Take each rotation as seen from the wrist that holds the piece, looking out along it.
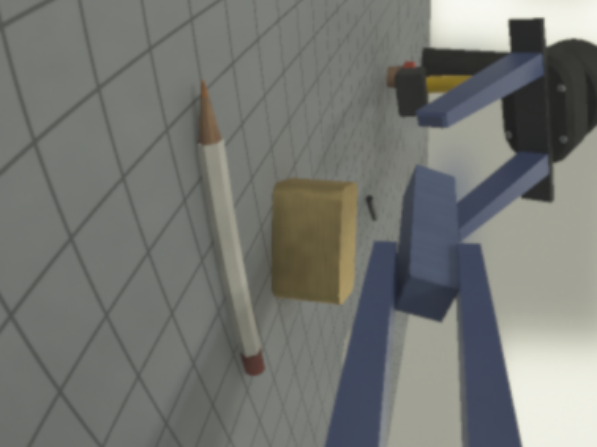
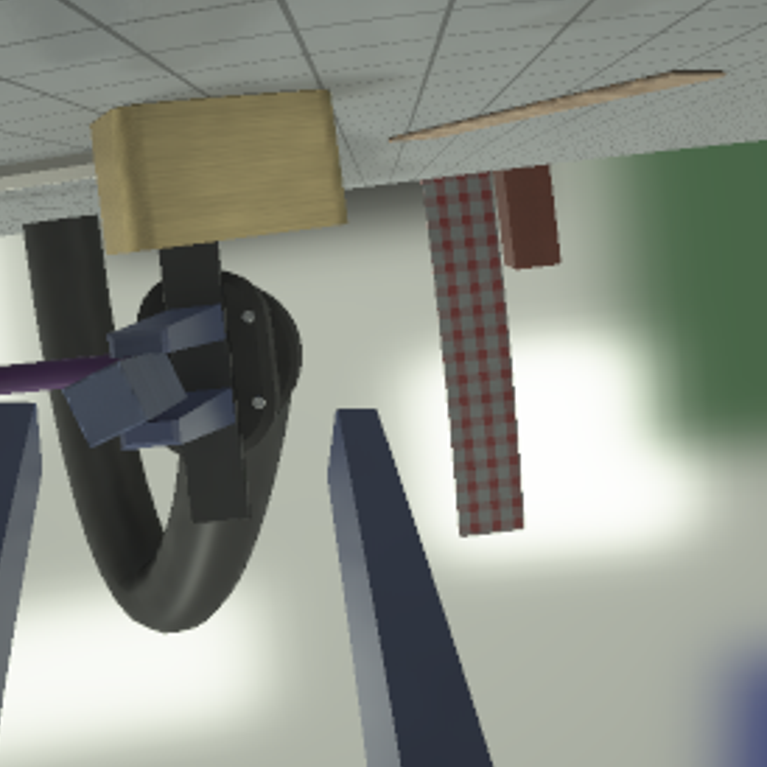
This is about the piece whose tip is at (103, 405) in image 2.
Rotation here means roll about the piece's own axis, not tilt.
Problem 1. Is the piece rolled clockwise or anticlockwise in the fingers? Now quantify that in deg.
Clockwise, 19°
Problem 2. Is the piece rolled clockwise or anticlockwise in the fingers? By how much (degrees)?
Clockwise, 19°
